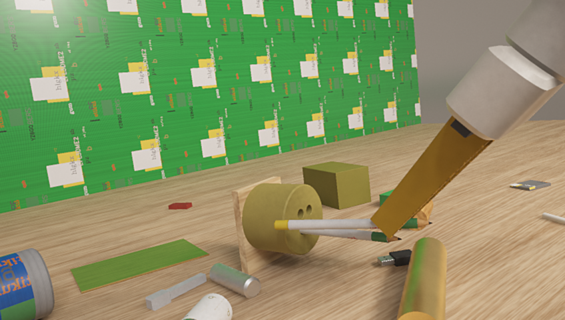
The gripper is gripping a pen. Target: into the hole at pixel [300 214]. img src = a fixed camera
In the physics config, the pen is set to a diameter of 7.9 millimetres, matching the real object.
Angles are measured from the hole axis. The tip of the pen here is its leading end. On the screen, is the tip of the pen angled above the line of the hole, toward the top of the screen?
No

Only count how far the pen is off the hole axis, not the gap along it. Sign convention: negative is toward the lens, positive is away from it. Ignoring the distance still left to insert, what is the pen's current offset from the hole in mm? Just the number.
-37.4

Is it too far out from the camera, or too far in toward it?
Too far in toward the camera, 37.4 mm.

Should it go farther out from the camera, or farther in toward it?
Farther out from the camera, 37.4 mm.

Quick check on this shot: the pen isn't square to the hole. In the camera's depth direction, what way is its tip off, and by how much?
Toward the camera, 19°

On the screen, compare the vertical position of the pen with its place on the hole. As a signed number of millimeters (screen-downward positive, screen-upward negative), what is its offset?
+11.2 mm
